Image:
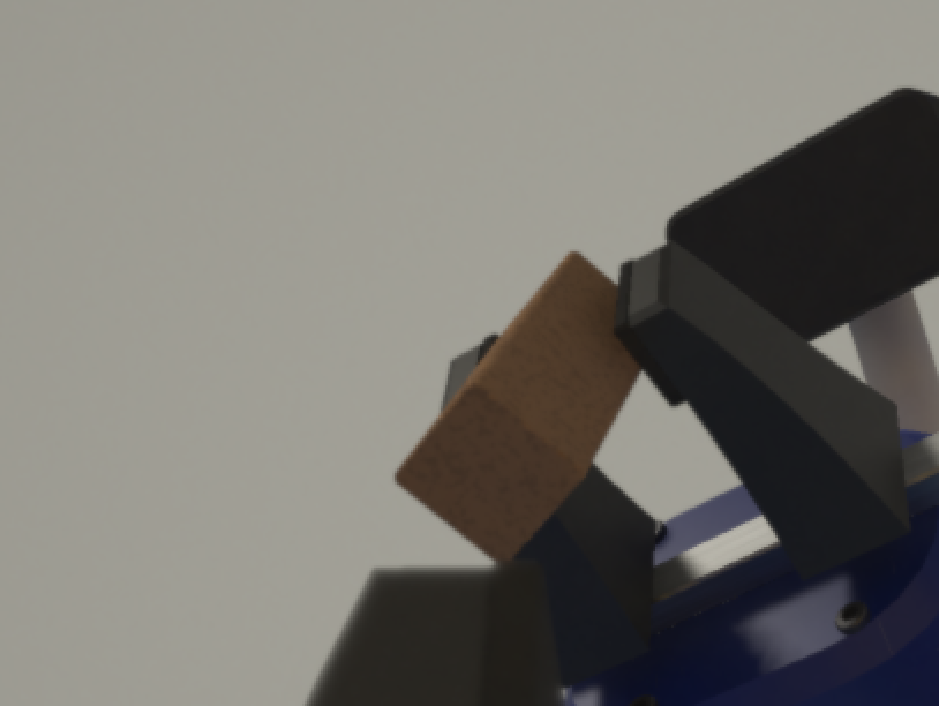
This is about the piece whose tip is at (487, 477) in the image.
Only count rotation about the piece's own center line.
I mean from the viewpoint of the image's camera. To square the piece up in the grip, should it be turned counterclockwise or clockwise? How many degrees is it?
20° clockwise
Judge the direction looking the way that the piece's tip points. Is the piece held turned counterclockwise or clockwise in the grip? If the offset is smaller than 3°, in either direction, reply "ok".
Clockwise
